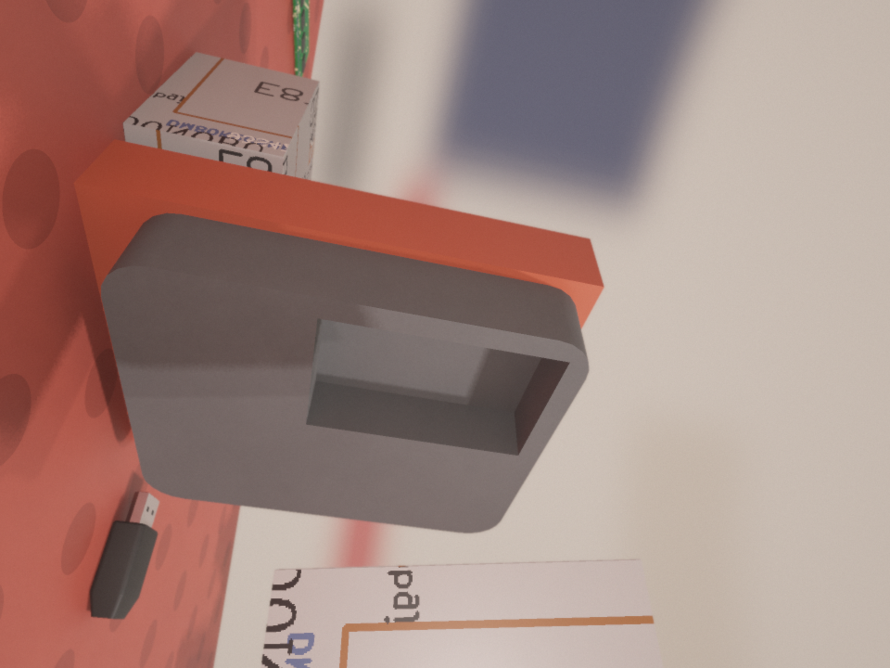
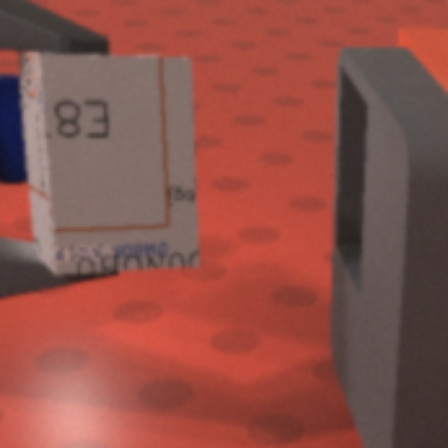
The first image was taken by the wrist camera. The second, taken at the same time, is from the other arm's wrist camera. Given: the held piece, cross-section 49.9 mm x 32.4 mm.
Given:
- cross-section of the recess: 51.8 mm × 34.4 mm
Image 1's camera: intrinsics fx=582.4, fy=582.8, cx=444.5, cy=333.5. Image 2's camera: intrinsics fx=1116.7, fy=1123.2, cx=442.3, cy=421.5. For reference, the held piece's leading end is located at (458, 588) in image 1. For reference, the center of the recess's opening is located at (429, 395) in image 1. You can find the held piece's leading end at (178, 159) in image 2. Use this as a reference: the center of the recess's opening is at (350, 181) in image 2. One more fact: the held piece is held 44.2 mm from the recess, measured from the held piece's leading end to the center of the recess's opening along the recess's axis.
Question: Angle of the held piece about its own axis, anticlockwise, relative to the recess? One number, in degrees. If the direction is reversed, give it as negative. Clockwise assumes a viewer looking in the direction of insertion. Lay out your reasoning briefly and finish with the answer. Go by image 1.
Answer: Across its leading end, its midline runs from (302, 592) to (615, 584)
Matched to the recess, that would run from (297, 584) to (602, 592)
So it's rolled about 15° anticlockwise
Answer: 15
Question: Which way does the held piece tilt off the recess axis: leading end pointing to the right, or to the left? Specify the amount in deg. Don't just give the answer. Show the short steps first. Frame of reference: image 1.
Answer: Leading end at (458, 588)
10 mm back along its center line: (460, 660)
If it were straight, that would be at (458, 657)
The difference has a component of 2.2 px to the right
At about 6.76 px/mm, that's 2.2 / 6.76 = 0.3 mm
Its back end leans asin(0.3 / 10) = 2° that way, so its leading end points to the left
Answer: 2 degrees left
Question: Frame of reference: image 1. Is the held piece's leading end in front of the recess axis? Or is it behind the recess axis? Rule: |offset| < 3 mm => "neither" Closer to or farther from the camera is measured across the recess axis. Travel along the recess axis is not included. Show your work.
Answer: Image 1: leading end at (458, 588), recess at (429, 395)
Image 2: leading end at (178, 159), recess at (350, 181)
Let g be the gap along the axis, d the offset away from image 1's camera, and s the offset to the right in image 1
s ≈ 5.9 mm
In image 1 it looks 30.4 mm out along the axis: 0.76 g + 0.64 d - 0.02 s = 30.4
In image 2 it looks 44.1 mm out along the axis: 0.98 g - 0.19 d - 0.03 s = 44.1
Solving: g = 44.2 mm, d = -4.9 mm
Answer: in front
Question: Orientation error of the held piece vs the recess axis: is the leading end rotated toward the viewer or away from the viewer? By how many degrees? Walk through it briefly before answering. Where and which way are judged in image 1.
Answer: Leading end at (458, 588)
10 mm back along its center line: (460, 660)
If it were straight, that would be at (458, 657)
The difference has a component of 4.5 px away from the viewer
At about 2.28 px/mm, that's 4.5 / 2.28 = 2.0 mm
Its back end leans asin(2.0 / 10) = 12° that way, so its leading end points toward the viewer
Answer: 12 degrees toward
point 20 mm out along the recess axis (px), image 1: (426, 474)
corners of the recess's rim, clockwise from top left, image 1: (317, 318), (570, 362), (518, 455), (305, 424)
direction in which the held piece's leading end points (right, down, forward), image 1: [-0.02, -0.82, 0.57]
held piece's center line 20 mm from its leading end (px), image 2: (99, 160)
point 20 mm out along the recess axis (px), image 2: (275, 183)
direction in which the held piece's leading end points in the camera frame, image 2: [0.89, -0.12, 0.45]
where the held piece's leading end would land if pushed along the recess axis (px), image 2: (346, 156)
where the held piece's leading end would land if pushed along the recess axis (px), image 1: (457, 380)
